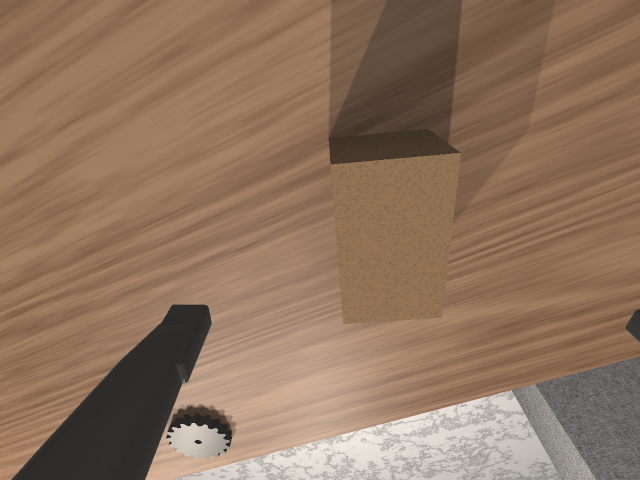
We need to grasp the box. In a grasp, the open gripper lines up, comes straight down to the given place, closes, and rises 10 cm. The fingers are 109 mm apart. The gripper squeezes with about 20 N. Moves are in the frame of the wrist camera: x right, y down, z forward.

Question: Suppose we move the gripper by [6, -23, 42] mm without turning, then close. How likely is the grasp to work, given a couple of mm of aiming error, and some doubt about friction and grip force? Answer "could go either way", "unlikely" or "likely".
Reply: could go either way

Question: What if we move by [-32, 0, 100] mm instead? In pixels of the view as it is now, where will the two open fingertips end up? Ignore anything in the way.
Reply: [212, 274] and [407, 276]

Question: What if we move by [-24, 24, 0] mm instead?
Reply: [117, 407] and [534, 411]
